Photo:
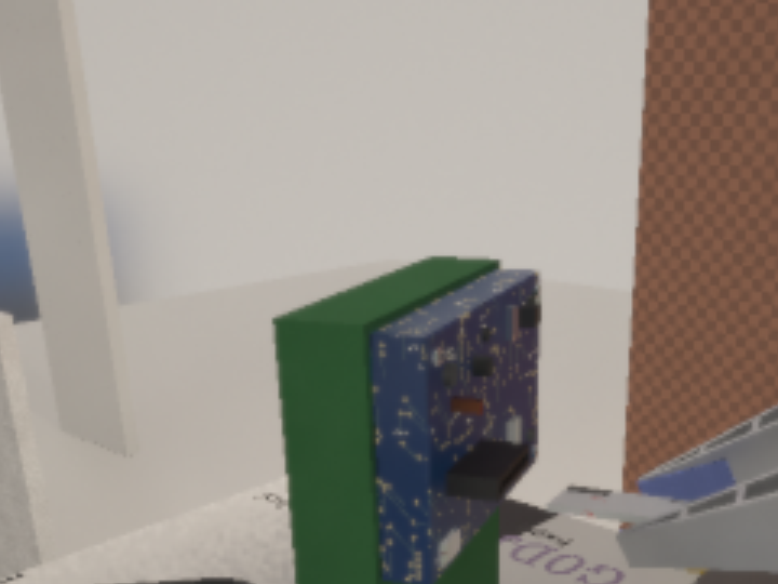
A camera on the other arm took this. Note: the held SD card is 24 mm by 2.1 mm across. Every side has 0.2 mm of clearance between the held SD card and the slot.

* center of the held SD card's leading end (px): (558, 497)
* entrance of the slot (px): (514, 471)
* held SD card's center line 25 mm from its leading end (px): (655, 510)
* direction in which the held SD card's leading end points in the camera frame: [-0.95, -0.13, 0.29]
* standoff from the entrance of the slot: 11.9 mm
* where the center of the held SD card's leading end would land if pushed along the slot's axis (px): (514, 492)
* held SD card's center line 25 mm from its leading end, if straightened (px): (655, 509)
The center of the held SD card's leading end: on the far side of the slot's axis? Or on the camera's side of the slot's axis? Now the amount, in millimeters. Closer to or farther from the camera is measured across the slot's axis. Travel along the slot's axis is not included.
Can't tell exactly from this view: probably between 0.0 mm and 13.0 mm to the far side. I'd look again from closer, or from another side.
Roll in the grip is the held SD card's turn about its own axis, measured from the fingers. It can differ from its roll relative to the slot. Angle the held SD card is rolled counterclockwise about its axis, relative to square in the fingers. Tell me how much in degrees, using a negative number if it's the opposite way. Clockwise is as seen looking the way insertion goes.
-19.1
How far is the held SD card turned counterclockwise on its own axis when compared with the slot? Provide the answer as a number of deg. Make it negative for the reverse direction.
-10.0
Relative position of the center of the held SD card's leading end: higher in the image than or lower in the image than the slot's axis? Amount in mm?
lower, 5.2 mm
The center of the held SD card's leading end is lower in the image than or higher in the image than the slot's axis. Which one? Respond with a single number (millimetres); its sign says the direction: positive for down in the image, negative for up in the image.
5.2
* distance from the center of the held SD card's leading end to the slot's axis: 5.6 mm
